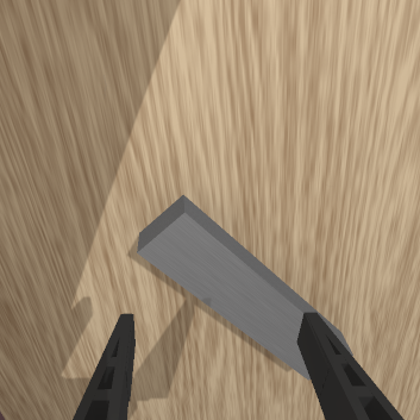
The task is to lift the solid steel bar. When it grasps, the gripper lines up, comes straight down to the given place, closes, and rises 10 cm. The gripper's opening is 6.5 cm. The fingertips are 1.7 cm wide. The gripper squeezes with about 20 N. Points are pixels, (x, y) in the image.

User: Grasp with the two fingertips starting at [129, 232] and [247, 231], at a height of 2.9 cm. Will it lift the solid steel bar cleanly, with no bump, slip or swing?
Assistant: No.
